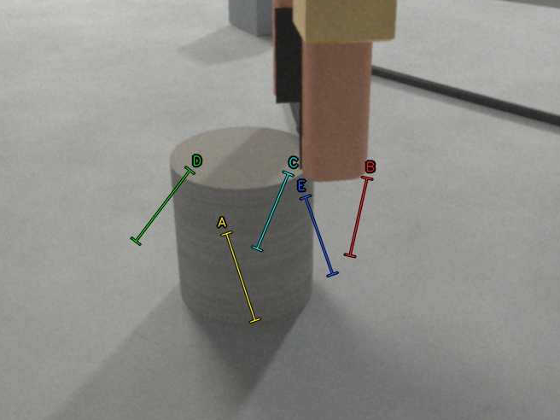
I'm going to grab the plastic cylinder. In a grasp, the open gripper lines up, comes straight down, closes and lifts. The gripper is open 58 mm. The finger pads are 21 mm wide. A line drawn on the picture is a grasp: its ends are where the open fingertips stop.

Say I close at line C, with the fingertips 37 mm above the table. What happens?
It's held firmly, and lifts cleanly.
